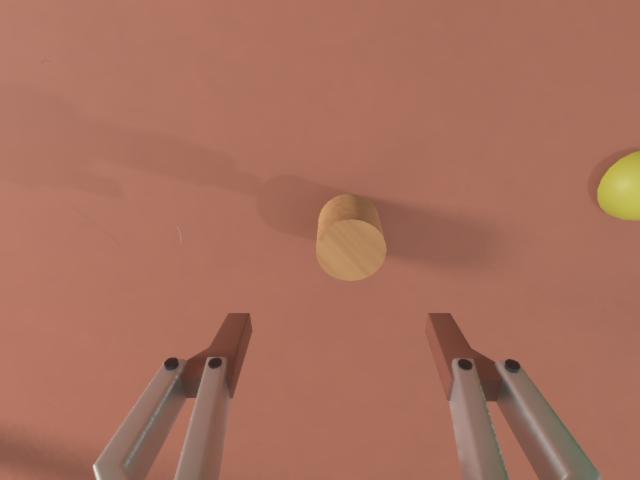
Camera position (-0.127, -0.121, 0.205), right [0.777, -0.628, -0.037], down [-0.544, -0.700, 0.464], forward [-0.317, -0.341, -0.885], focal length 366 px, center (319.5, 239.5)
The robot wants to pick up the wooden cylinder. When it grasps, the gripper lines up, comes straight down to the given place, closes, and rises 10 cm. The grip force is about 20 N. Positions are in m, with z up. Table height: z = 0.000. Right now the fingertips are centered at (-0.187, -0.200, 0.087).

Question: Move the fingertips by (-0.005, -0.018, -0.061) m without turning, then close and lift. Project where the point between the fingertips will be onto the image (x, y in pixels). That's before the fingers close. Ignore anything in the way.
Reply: (349, 277)

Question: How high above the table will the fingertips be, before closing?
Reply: 0.026 m

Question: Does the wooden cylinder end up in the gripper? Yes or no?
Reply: No

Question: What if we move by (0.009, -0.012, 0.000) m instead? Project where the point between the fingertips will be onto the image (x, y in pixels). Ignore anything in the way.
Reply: (373, 330)

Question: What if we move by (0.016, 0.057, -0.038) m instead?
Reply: (287, 167)

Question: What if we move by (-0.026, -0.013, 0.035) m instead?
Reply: (301, 443)

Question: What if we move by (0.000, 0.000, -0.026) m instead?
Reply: (337, 286)
